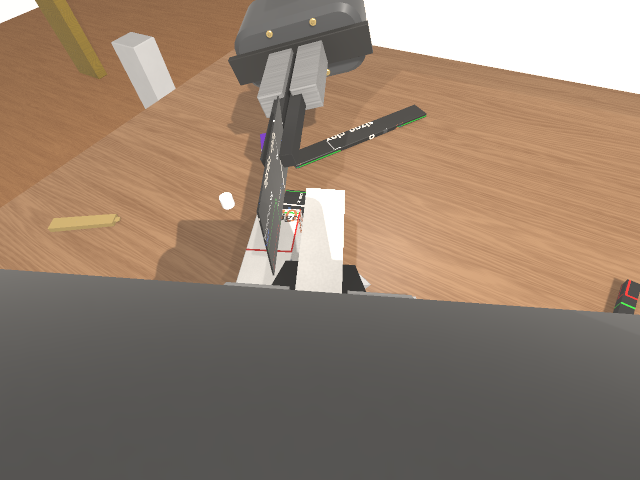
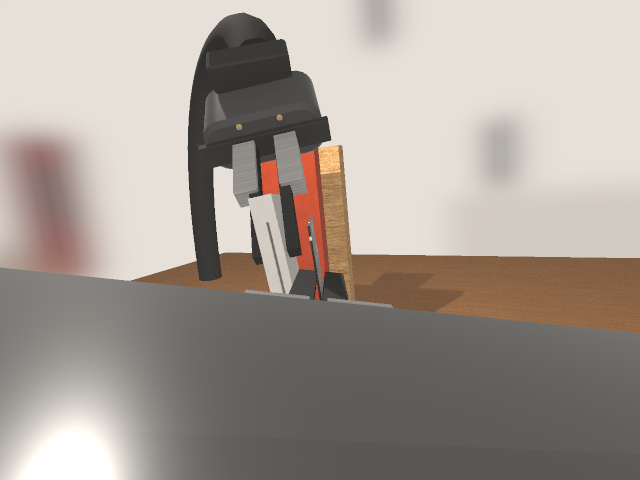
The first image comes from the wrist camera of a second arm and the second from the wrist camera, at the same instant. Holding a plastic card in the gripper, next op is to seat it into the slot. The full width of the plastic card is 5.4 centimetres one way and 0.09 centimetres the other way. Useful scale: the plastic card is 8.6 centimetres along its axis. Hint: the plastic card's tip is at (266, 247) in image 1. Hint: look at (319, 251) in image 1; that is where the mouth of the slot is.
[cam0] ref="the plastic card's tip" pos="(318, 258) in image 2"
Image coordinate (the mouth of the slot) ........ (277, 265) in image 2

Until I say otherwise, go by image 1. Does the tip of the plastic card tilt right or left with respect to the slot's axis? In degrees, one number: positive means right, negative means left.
1.3
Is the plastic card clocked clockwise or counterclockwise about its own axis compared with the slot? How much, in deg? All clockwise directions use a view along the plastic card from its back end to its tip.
Clockwise, 3.4°
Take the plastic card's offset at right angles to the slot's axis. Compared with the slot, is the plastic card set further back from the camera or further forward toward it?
Further back
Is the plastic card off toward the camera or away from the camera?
away from the camera
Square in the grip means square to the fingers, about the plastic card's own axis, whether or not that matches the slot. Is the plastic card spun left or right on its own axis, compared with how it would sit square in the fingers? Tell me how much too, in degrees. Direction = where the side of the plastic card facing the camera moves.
Right, 14.9°
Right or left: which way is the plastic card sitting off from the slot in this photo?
left
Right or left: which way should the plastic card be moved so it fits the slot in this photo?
right
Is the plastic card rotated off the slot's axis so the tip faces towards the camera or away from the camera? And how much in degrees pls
Towards, 0.8°
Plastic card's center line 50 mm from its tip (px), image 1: (277, 175)
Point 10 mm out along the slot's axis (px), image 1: (320, 234)
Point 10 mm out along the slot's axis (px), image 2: (275, 268)
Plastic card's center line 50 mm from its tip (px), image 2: (319, 275)
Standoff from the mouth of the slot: 0.5 mm
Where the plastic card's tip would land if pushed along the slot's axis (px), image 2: (318, 258)
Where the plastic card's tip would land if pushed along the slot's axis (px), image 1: (266, 248)
